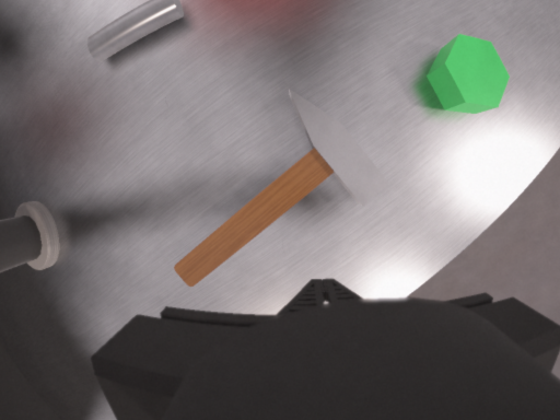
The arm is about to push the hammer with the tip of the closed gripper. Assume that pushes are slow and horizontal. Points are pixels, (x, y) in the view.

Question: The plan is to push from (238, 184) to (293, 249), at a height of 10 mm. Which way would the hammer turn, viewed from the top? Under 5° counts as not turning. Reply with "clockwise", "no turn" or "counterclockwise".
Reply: counterclockwise
